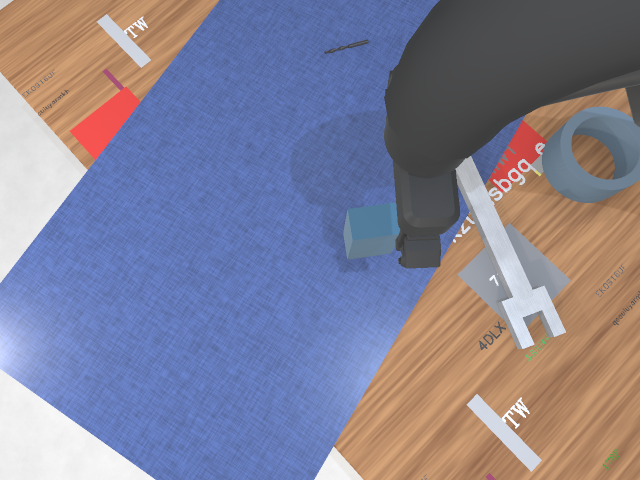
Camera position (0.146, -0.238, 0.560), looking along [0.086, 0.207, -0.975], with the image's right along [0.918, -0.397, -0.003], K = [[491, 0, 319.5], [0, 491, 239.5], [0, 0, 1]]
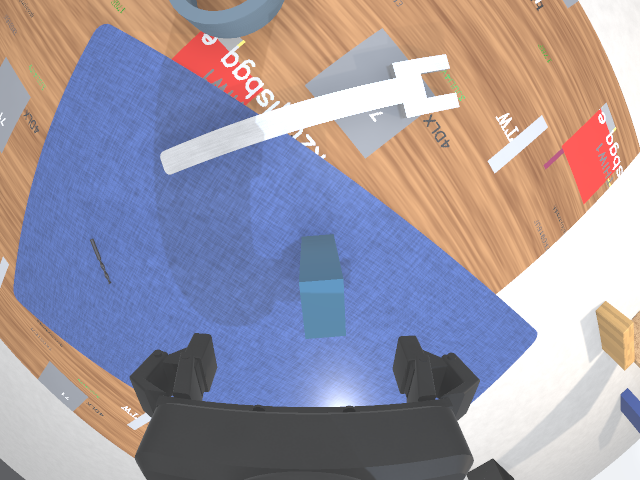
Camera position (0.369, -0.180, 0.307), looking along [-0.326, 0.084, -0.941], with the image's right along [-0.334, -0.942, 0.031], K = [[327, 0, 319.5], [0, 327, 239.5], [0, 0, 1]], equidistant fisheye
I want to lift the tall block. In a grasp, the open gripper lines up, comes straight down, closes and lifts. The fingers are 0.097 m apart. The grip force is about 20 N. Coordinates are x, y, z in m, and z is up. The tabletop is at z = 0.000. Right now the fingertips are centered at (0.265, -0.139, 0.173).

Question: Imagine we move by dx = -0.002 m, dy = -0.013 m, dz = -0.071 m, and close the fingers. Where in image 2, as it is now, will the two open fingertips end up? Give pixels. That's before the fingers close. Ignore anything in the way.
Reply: (255, 286) and (390, 287)

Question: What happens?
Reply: The fingers miss it, and close on air.

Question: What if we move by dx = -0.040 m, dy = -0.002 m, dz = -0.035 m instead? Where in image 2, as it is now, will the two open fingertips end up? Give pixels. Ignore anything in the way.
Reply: (257, 362) and (398, 361)

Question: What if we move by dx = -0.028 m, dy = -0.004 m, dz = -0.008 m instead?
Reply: (245, 376) and (407, 374)
